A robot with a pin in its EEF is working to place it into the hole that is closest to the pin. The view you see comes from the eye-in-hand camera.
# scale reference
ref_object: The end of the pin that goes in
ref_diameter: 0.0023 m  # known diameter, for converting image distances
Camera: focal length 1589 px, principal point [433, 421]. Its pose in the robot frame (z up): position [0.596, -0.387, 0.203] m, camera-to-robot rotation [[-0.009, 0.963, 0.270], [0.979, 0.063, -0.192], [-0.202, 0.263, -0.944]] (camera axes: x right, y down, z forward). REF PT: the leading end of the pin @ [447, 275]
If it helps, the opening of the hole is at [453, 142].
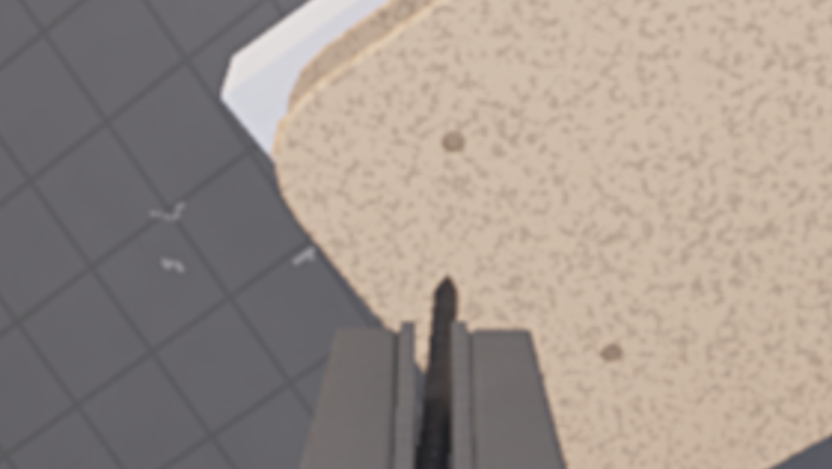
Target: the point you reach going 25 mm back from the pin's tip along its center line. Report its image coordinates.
[435, 432]
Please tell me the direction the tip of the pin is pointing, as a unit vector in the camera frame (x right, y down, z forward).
[0.04, -0.53, 0.84]
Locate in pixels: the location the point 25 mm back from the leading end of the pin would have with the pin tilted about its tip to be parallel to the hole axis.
[450, 432]
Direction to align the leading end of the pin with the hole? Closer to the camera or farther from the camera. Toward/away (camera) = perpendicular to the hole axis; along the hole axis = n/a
Farther
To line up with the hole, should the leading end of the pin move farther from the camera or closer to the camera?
Farther
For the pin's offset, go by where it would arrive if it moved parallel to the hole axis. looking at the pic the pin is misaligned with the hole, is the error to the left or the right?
to the left
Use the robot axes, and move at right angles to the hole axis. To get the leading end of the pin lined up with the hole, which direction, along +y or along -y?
+y
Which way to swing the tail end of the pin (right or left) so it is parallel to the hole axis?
Right
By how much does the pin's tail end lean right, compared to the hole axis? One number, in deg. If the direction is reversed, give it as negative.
-3
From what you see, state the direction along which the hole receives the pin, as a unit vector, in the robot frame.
[-0.29, -0.20, -0.94]
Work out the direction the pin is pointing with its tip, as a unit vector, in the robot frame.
[-0.29, -0.15, -0.95]
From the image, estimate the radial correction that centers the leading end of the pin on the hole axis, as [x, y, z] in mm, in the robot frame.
[3.5, 0.7, -1.2]
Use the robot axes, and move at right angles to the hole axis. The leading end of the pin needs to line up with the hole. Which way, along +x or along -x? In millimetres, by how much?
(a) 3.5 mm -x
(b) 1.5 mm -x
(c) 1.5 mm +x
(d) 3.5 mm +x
d
